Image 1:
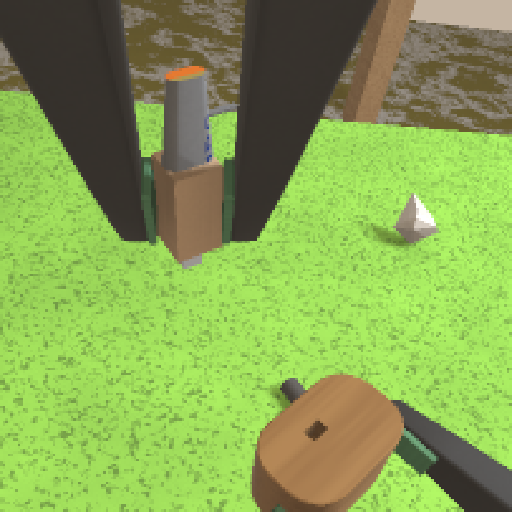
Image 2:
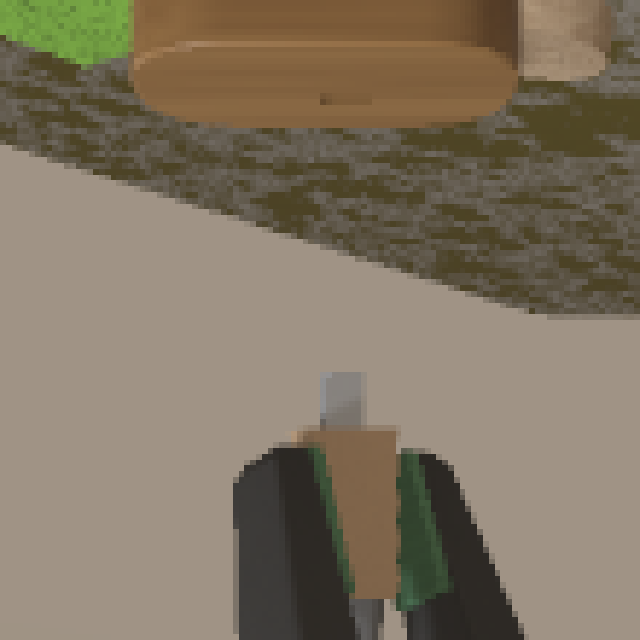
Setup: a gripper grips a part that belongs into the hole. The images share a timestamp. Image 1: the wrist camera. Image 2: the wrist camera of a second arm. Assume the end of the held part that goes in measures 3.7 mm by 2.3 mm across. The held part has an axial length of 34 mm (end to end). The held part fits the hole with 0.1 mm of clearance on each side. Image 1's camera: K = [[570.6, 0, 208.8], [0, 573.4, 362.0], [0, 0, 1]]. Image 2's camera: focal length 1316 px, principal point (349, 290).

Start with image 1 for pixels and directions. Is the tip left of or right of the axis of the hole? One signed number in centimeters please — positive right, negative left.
-2.60

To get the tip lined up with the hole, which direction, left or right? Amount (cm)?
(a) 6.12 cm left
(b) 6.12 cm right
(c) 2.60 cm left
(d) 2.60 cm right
d

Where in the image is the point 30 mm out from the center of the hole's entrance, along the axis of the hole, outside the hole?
(351, 321)

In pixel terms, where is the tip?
(189, 262)

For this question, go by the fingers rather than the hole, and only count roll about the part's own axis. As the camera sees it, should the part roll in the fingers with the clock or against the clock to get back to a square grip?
with the clock

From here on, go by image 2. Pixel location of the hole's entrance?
(346, 100)

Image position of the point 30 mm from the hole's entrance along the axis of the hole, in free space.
(346, 509)

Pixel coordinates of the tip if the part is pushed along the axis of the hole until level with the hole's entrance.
(342, 209)

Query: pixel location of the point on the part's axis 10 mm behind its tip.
(342, 477)

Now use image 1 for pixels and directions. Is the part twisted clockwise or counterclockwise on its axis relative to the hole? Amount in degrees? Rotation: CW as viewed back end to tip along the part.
Hard to tell from this view: somewhere between 24° clockwise and 9° counterclockwise. I'd look again from closer, or from another side.

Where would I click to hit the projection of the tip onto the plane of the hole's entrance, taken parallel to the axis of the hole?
(191, 321)

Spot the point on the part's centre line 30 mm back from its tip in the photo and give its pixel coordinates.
(186, 103)

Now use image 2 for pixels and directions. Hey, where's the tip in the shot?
(342, 373)

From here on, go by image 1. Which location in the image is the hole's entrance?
(315, 430)

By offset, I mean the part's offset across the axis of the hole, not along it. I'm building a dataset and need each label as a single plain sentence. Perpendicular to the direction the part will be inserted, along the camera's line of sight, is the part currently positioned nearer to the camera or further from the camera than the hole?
It is positioned further from the camera.

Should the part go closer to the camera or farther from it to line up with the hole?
Closer

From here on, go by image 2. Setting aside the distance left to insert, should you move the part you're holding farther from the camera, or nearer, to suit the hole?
Nearer

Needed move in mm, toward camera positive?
33.9 mm
